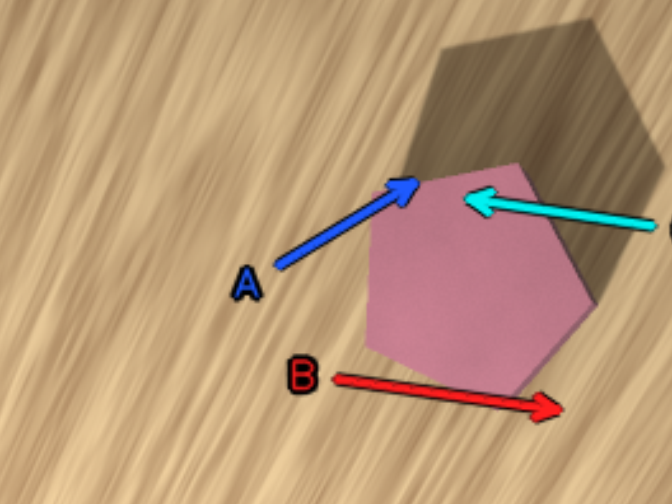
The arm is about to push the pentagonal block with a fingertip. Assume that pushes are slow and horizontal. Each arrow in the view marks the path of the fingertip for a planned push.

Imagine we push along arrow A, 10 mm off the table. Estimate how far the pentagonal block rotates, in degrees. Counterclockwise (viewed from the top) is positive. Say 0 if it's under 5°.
-28

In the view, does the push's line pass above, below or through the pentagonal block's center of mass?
Above it

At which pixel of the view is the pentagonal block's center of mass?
(476, 286)

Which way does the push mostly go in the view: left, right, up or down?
right

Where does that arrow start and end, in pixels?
From (279, 265) to (413, 183)
